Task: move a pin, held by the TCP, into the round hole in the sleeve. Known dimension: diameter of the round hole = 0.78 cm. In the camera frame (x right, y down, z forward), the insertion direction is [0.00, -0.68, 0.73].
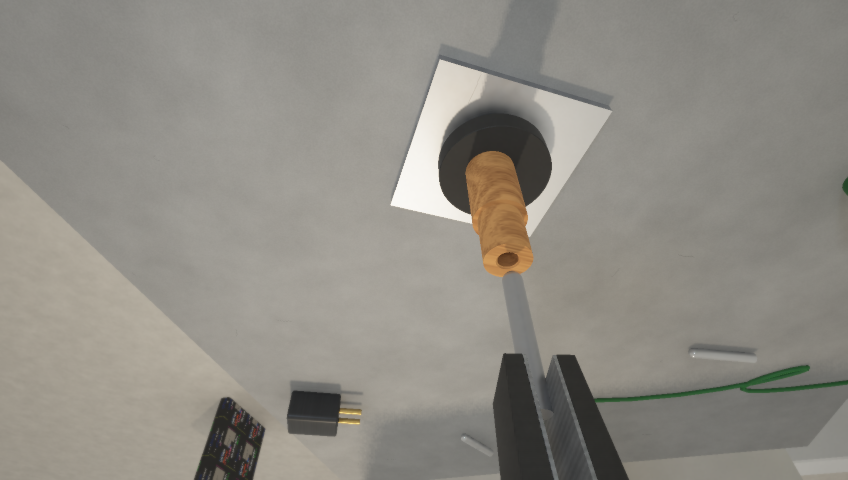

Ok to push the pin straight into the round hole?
Yes. It's lined up and straight, so guide it straight in.
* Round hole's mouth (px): [508, 260]
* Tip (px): [510, 273]
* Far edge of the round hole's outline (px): [509, 267]
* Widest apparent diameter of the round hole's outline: 22 px
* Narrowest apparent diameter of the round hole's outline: 14 px
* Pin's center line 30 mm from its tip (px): [525, 346]
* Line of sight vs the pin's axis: 49°
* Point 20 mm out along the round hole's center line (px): [517, 304]
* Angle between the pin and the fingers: 9°
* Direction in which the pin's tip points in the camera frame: [0.00, -0.68, 0.73]
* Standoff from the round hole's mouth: 6.1 mm
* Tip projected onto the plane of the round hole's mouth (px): [508, 260]
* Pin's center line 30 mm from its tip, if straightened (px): [525, 346]
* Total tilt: 0°
